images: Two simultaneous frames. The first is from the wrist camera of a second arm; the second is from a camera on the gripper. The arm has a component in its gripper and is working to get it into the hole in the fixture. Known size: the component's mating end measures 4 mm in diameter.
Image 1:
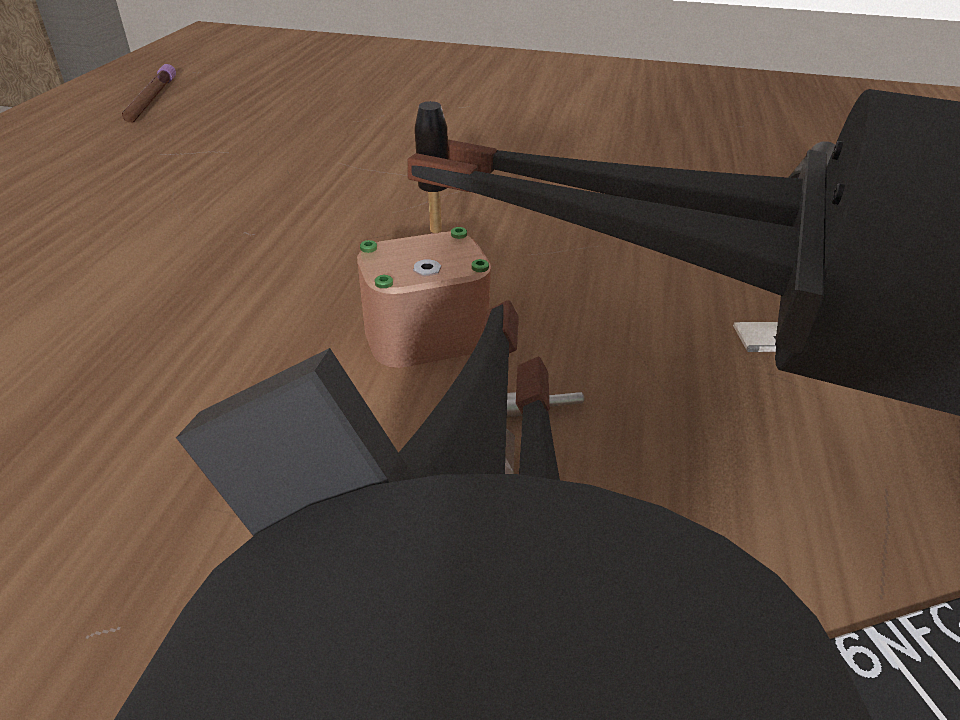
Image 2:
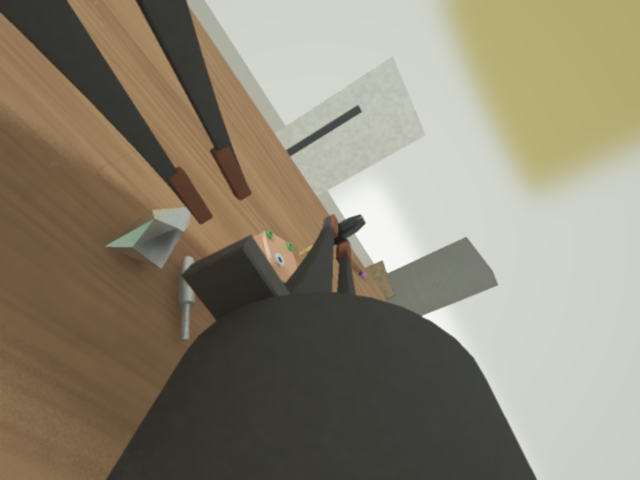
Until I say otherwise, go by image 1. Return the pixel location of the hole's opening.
(427, 266)
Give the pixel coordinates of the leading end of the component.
(436, 231)
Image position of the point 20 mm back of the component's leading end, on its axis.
(433, 178)
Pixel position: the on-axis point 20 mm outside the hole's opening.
(425, 216)
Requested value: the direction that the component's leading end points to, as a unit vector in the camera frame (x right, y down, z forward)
[0.00, 0.74, 0.67]
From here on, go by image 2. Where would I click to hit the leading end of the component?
(300, 255)
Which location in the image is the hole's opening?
(280, 259)
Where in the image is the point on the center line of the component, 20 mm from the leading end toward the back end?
(327, 239)
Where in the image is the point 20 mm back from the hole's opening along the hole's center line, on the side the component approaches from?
(307, 245)
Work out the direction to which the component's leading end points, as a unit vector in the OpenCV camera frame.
[-0.83, 0.49, 0.28]
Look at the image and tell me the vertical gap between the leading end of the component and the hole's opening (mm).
13.2
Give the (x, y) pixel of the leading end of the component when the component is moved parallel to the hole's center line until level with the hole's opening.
(282, 265)
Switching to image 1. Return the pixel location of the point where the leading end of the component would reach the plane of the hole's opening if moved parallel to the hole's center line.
(436, 264)
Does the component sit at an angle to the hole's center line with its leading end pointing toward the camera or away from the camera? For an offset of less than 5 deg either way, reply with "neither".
neither
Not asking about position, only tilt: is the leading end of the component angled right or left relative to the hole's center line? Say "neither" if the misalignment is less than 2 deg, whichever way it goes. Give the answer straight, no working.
neither
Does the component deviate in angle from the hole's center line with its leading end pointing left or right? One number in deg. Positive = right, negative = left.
1.5
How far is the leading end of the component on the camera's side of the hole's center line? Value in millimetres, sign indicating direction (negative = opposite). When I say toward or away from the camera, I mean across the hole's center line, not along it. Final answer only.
-1.5
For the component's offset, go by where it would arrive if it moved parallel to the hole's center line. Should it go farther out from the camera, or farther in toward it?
Farther in toward the camera, 1.5 mm.
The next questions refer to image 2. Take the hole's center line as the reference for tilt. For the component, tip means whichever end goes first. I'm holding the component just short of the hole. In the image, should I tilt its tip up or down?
Up
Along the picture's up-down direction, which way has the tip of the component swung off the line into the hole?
Downward
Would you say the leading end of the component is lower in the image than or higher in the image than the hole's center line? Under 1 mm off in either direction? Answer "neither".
Lower
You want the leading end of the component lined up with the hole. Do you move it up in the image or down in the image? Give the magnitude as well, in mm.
3.6 mm up
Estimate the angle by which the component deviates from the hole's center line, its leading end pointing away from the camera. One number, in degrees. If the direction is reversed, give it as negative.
1.0
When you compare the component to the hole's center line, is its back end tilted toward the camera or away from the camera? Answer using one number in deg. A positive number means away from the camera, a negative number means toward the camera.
-1.0
